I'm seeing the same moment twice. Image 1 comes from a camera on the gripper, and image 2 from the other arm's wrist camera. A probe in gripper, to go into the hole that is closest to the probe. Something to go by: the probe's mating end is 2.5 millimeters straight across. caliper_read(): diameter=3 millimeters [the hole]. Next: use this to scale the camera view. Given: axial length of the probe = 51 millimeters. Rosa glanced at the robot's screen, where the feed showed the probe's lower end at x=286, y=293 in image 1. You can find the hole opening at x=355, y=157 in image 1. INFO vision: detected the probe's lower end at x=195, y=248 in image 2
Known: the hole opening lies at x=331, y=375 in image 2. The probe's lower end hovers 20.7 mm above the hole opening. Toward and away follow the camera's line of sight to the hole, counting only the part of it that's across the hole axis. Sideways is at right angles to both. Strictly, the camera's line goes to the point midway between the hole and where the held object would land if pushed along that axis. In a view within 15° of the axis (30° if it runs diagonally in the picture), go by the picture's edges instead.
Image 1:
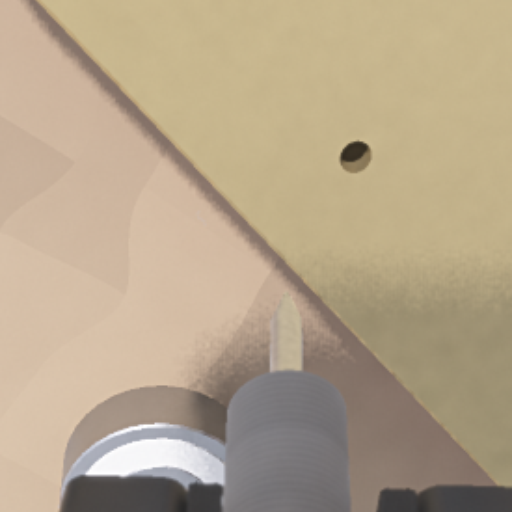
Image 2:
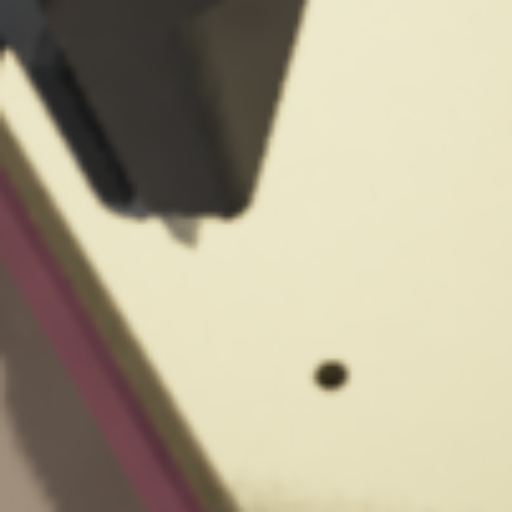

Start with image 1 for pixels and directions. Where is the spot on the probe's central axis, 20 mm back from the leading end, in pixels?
x=286, y=464

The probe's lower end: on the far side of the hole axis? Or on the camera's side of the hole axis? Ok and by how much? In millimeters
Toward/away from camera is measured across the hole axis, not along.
Far side, 0.5 mm

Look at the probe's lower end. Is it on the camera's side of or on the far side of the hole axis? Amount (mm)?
Far side, 0.5 mm

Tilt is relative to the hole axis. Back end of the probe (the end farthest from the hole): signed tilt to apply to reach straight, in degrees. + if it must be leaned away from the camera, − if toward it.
-8.5°

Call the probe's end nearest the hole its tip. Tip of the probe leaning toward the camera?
Yes

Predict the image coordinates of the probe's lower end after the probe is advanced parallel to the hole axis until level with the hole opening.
x=267, y=195

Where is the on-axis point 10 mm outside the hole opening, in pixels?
x=370, y=199

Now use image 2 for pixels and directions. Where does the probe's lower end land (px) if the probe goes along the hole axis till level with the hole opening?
x=218, y=397

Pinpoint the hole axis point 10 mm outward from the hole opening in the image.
x=324, y=306

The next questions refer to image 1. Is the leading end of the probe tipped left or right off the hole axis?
Right

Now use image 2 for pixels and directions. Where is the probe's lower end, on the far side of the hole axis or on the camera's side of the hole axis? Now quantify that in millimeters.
0.0 mm
